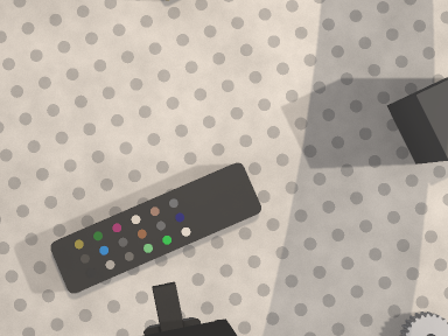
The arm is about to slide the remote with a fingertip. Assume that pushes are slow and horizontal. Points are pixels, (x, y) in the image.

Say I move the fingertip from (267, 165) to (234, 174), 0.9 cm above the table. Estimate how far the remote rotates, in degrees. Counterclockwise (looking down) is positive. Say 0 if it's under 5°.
0
